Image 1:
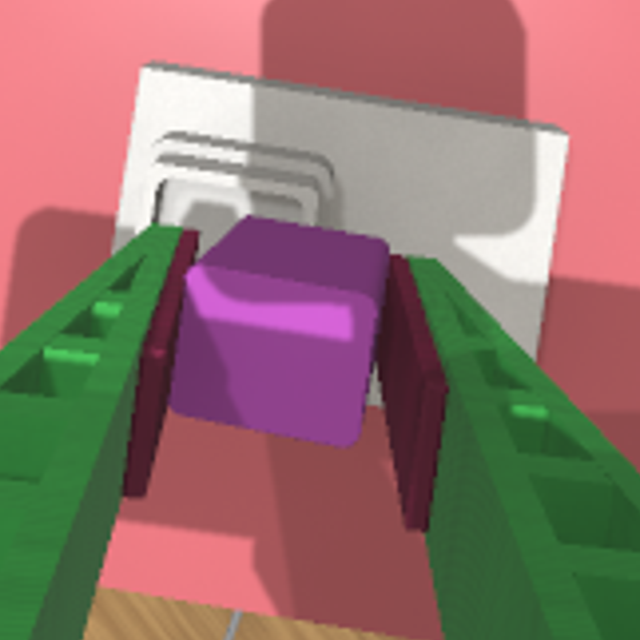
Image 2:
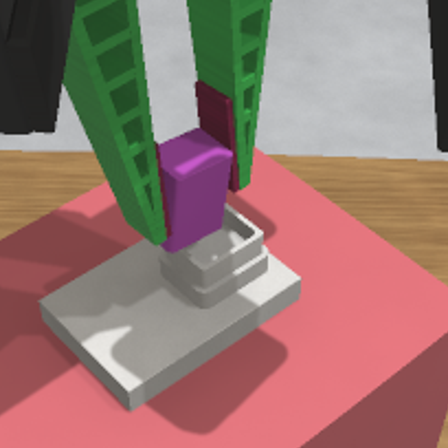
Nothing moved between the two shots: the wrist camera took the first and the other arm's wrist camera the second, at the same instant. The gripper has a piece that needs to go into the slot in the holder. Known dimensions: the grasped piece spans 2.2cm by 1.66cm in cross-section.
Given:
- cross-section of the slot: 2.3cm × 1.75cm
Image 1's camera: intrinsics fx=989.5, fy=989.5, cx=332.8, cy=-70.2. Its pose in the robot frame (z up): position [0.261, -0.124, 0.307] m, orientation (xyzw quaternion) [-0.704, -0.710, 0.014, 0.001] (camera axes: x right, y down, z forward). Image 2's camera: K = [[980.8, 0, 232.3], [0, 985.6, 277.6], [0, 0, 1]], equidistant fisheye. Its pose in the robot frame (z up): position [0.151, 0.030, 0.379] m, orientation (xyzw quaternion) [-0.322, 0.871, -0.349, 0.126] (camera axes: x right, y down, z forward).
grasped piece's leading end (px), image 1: [306, 285]
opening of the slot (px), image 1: [223, 244]
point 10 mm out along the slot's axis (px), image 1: [214, 264]
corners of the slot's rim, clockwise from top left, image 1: [158, 175], [306, 199], [288, 313], [140, 289]
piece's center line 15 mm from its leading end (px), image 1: [290, 317]
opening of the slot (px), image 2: [213, 234]
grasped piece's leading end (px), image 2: [180, 226]
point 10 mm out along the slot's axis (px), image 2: [213, 212]
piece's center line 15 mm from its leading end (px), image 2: [184, 189]
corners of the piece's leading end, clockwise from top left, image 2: [137, 225], [190, 198], [224, 227], [170, 255]
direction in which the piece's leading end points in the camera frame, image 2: [-0.12, 0.70, 0.70]
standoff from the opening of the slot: 12.1 mm
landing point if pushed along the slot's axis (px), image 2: [182, 253]
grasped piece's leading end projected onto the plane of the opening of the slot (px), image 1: [309, 258]
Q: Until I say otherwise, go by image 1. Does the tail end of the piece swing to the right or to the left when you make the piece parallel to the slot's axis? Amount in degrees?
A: right, 6°
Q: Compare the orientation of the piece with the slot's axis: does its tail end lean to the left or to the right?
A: left
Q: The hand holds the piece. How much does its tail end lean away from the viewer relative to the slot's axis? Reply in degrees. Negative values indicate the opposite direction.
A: -3
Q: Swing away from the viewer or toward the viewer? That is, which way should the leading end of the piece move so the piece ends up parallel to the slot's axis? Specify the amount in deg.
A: toward, 3°
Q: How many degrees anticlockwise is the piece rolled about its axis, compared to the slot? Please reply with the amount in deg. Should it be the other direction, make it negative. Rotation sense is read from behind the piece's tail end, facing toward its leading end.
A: 1
